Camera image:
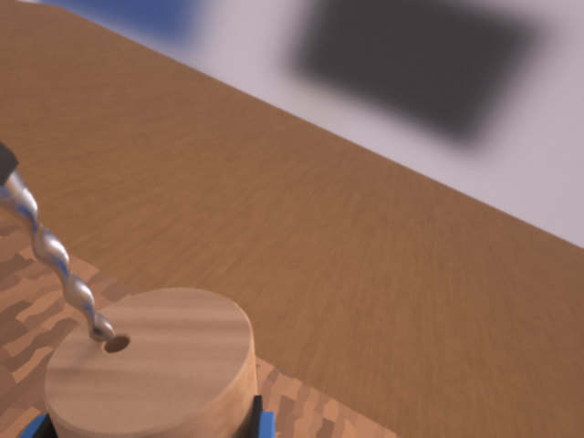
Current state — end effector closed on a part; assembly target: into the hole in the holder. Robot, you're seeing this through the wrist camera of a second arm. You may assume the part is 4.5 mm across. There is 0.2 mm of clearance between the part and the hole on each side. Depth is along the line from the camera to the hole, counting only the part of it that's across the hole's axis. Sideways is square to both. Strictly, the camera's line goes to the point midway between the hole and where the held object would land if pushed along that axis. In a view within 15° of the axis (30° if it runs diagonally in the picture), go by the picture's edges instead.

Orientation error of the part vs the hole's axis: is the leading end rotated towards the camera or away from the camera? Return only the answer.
Away

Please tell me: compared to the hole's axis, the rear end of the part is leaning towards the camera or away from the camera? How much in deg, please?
Towards, 9°

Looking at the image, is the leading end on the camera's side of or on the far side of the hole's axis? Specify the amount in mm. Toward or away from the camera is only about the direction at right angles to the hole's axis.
Far side, 2.4 mm

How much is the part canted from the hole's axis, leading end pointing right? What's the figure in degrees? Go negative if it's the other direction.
10
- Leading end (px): x=104, y=337
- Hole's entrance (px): x=116, y=342
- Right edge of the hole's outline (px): x=128, y=338
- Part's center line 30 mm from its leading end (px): x=33, y=227
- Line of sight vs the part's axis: 45°
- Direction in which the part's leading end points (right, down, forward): [0.08, 0.78, 0.62]

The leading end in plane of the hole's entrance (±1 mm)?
Yes
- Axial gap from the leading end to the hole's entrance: 0.4 mm
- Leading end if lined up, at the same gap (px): x=115, y=341
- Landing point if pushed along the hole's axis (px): x=105, y=339
